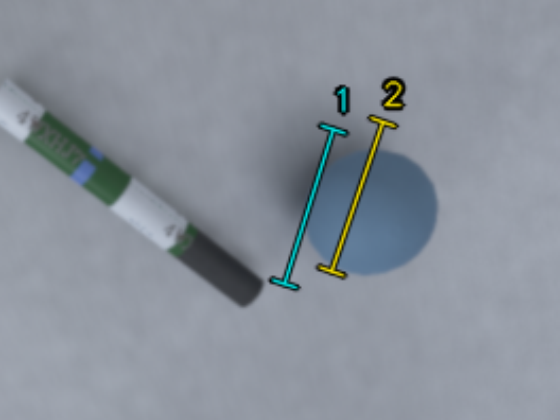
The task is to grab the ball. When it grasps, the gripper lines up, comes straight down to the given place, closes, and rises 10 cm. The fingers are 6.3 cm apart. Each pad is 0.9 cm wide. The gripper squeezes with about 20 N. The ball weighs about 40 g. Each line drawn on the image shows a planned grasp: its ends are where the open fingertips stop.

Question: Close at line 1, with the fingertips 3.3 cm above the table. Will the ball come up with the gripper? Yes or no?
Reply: No
